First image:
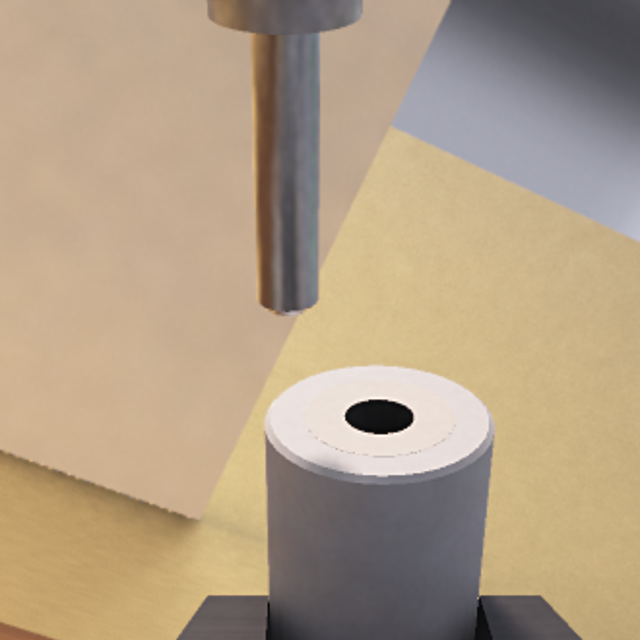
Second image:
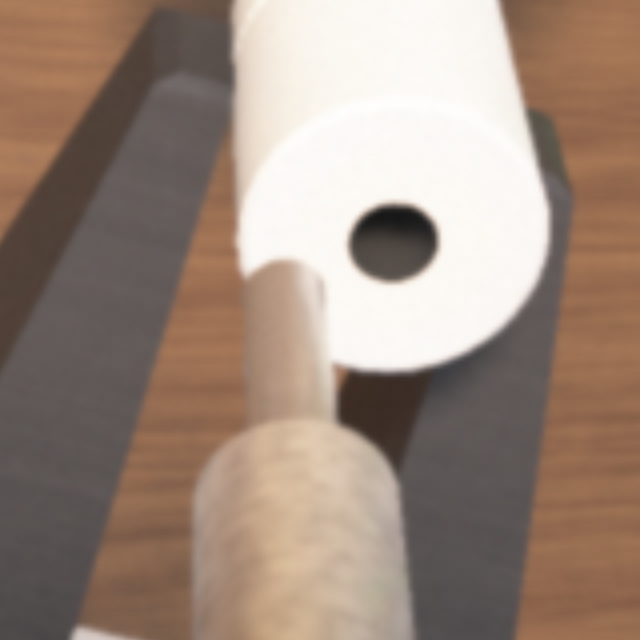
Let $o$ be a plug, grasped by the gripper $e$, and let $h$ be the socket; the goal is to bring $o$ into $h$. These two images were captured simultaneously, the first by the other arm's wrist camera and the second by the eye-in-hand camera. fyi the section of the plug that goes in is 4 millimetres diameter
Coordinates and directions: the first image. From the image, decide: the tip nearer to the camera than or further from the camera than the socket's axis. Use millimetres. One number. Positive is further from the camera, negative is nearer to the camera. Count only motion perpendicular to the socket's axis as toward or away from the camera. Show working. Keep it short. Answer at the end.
The first image: tip at (288, 306), socket at (379, 417)
The second image: tip at (284, 287), socket at (393, 242)
Let g be the gap along the axis, d the offset away from the first image's camera, and s the offset to the right in the first image
s ≈ -6.1 mm
In the first image it looks 6.9 mm out along the axis: 0.87 g + 0.5 d + 0.02 s = 6.9
In the second image it looks 1.3 mm out along the axis: 0.48 g - 0.78 d + 0.41 s = 1.3
Solving: g = 8.0 mm, d = 0.1 mm
Answer: 0.1

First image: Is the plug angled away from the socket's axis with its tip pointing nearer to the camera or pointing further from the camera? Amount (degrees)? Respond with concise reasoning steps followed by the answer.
If it were straight, the plug would be seen about 65° from end-on
It's seen about 64° from end-on
Its rear end leans 65 - 64 = 1° nearer to the camera, so its tip points further from the camera
Answer: Further, 1°

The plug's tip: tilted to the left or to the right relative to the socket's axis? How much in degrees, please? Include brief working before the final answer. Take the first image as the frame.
Tip at (288, 306)
10 mm back along its center line: (286, 153)
If it were straight, that would be at (286, 152)
The difference has a component of 0.2 px to the right
At about 16.69 px/mm, that's 0.2 / 16.69 = 0.0 mm
Its rear end leans asin(0.0 / 10) = 0° that way
Answer: 0°

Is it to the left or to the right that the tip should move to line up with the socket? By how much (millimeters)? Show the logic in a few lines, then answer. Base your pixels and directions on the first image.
Tip at (288, 306), socket at (379, 417)
Gap along the axis ≈ 8.1 mm
Pushed straight in, it lands at (289, 415)
Its miss has a component of 90.2 px to the left
Scale that way ≈ 14.67 px/mm
Offset = 90.2 / 14.67 = 6.1 mm
Answer: Right, 6.1 mm
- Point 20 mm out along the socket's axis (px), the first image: (390, 121)
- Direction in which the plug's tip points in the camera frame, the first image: [0.00, 0.80, 0.60]
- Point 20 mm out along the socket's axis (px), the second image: (423, 458)
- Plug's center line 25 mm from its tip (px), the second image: (301, 605)
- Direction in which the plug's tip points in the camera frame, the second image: [0.02, -0.60, 0.80]
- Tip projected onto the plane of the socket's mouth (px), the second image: (279, 208)
